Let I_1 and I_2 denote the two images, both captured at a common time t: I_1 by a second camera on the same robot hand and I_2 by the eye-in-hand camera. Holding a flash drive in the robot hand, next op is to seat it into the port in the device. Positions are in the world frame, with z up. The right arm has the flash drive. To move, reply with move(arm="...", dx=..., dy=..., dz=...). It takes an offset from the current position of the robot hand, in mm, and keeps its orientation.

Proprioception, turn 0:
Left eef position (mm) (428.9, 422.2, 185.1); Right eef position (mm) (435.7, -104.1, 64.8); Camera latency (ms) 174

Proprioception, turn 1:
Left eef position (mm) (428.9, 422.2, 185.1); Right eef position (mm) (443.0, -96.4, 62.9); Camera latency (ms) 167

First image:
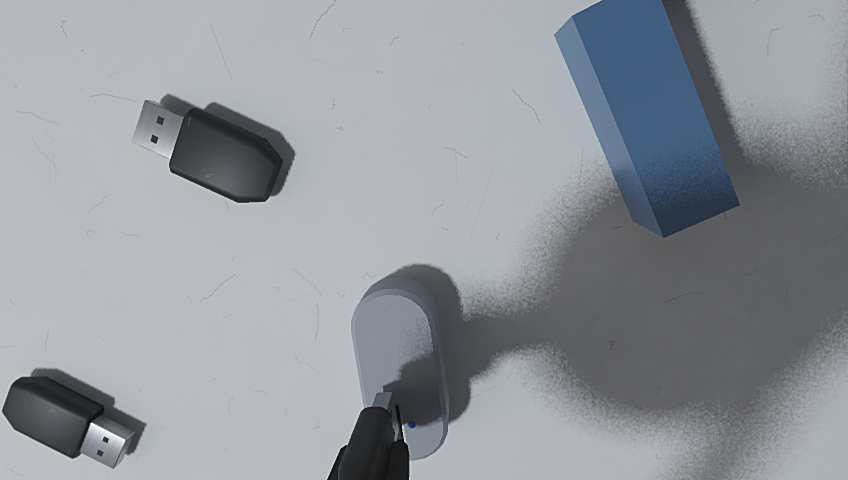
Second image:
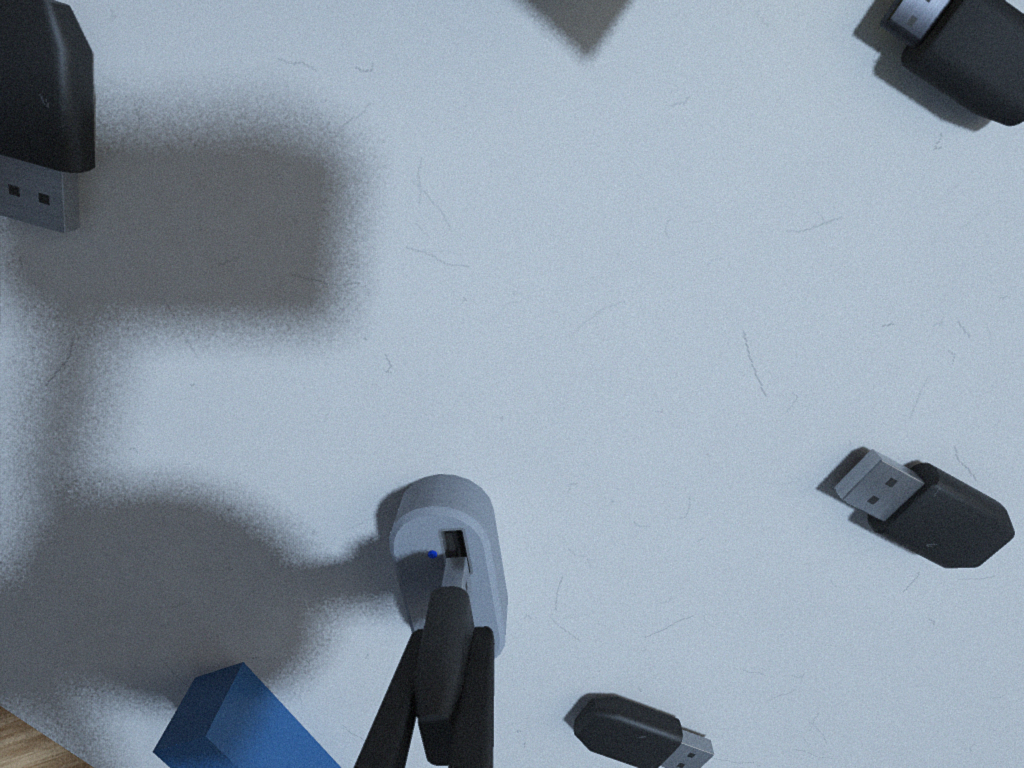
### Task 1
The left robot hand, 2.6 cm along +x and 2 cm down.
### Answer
move(arm="left", dx=26.0, dy=0.0, dz=-20.0)
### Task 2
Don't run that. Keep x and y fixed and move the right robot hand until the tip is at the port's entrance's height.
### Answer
move(arm="right", dx=0.0, dy=0.0, dz=-2.1)
